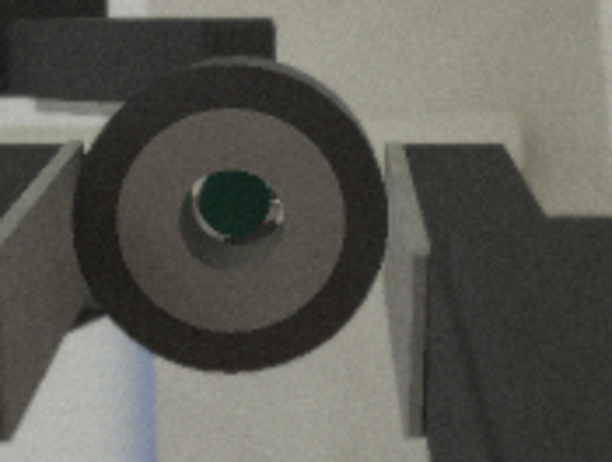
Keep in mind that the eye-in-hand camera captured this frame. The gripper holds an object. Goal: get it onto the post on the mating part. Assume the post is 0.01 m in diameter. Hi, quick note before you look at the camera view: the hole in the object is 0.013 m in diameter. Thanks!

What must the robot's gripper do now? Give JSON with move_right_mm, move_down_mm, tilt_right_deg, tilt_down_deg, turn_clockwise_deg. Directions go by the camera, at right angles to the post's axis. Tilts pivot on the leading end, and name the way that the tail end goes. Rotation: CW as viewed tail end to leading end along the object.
{"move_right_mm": -0.8, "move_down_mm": 0.4, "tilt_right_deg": 0, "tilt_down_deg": 0, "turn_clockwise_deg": 0}

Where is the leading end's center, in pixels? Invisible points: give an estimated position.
[239, 198]

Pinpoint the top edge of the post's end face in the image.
[233, 164]

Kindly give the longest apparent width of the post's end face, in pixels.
73 px

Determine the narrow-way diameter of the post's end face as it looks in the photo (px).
71 px

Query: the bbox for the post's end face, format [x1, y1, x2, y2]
[197, 165, 270, 236]

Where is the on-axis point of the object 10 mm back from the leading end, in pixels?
[233, 215]

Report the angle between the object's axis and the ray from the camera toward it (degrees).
13°

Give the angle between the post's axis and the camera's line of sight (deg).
14°

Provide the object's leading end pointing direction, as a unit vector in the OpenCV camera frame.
[-0.05, -0.09, 0.99]

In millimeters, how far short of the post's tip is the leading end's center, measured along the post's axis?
Hard to tell from nearly end-on: about 0 to 3 mm. A side view would help.

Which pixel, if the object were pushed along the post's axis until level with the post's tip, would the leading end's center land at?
[239, 197]

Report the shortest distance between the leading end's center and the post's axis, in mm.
0.9 mm
